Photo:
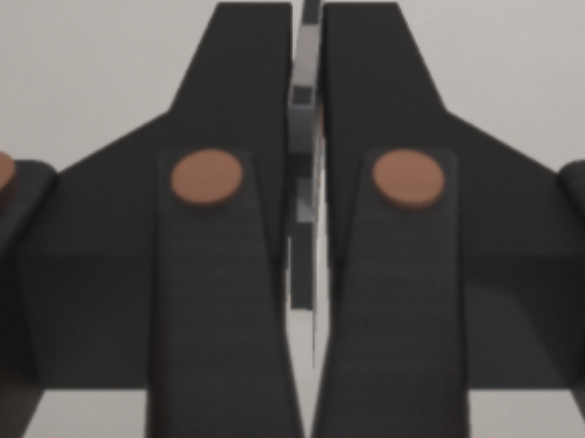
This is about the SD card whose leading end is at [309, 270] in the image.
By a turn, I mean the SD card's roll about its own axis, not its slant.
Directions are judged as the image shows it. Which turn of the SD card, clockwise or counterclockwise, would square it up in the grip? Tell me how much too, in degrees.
Counterclockwise, 4°
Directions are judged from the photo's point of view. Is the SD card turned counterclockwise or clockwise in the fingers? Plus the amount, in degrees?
Clockwise, 4°
